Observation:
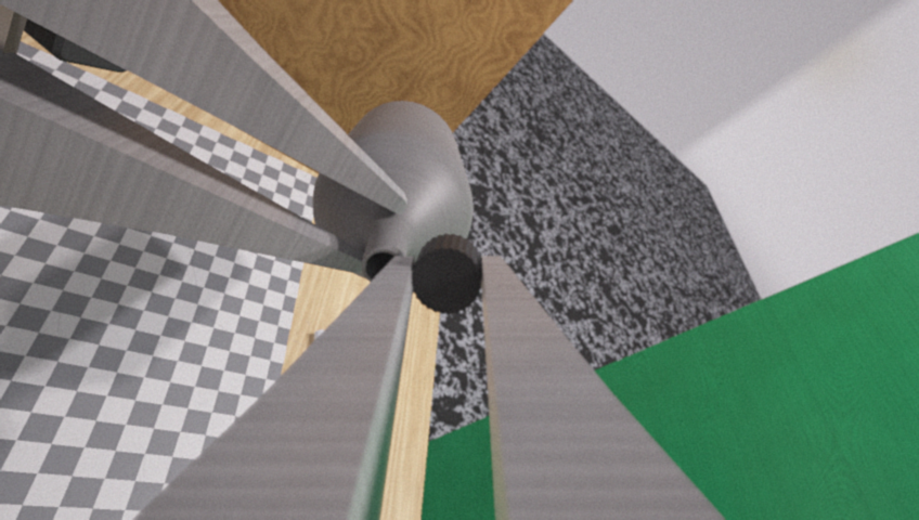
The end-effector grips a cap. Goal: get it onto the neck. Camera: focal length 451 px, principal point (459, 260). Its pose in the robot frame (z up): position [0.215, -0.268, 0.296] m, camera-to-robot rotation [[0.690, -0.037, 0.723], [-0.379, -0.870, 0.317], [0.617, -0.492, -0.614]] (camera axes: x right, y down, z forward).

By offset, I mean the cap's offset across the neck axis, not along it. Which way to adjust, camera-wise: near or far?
Far.

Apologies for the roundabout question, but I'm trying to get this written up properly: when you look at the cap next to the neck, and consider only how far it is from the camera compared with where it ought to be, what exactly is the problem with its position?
It's too close to the camera

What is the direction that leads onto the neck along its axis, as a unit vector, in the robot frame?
[0.62, 0.69, -0.38]

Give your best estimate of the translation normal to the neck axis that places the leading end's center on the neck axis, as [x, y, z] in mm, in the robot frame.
[-12.0, 4.9, -10.7]

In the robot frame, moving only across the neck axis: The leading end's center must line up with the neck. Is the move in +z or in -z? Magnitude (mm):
-z, 10.7 mm

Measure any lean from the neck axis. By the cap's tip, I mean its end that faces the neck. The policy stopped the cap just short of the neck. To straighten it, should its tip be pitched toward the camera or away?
Its tip should be pitched toward the camera.

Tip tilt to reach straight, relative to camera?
6° toward the camera.

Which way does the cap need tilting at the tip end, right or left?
Left

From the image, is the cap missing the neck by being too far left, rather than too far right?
No

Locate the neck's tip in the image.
(383, 268)

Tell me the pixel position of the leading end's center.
(449, 264)

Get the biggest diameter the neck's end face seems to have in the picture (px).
44 px

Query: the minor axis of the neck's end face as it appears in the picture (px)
38 px

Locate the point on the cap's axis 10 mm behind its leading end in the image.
(446, 279)

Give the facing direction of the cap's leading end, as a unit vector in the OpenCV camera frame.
[0.04, -0.33, 0.94]

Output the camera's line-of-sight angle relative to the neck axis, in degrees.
27°

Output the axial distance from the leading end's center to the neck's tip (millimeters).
1.4 mm

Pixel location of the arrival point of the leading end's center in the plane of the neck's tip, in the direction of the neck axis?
(449, 262)
